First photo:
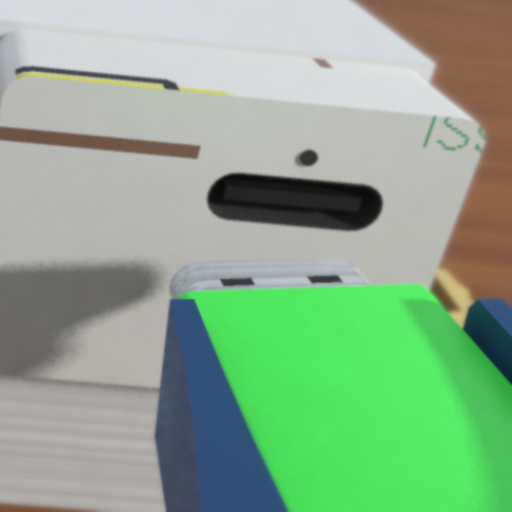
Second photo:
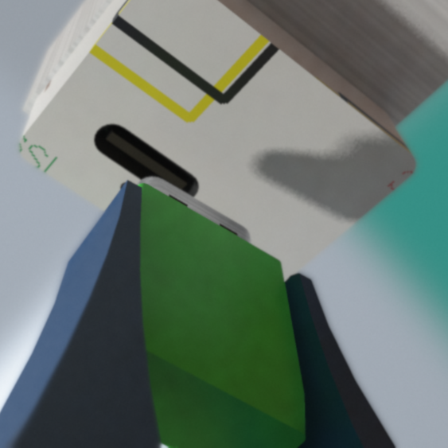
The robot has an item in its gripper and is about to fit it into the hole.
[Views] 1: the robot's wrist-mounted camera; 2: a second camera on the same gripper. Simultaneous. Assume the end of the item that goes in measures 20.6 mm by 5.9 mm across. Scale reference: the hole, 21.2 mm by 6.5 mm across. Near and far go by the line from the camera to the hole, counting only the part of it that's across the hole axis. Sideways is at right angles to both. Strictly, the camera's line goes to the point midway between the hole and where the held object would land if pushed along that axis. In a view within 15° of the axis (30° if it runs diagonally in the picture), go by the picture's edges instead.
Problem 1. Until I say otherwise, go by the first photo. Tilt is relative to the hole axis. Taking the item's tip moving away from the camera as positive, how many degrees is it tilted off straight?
-2.0°

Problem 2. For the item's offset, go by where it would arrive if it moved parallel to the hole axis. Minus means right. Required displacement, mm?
-7.5 mm

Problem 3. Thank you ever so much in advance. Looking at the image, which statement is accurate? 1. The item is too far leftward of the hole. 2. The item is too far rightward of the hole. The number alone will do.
1

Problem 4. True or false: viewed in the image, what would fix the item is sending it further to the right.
True

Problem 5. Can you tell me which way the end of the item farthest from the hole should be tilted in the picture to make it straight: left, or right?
Left

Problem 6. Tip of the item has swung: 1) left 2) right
1

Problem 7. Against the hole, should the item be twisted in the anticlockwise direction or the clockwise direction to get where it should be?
clockwise
